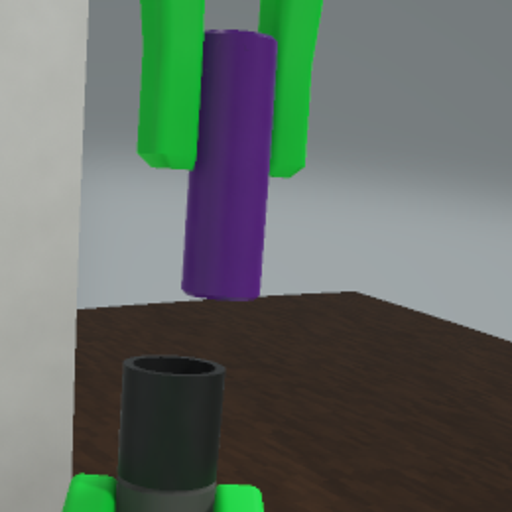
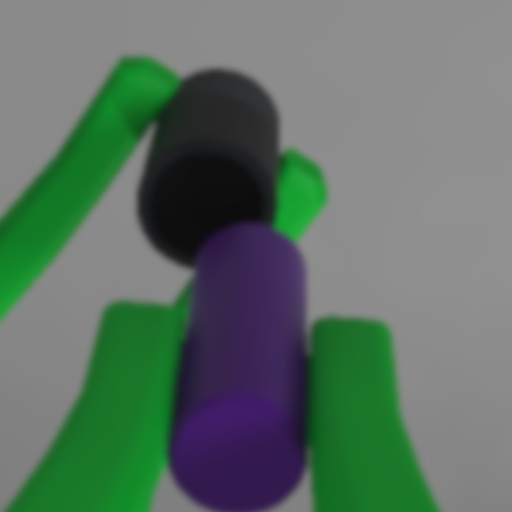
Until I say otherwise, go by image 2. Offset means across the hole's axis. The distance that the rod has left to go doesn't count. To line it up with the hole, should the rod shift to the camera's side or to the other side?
the camera's side

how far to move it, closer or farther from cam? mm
closer, 2.8 mm

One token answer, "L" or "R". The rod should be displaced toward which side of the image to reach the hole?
L

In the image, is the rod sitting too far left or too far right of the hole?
Right
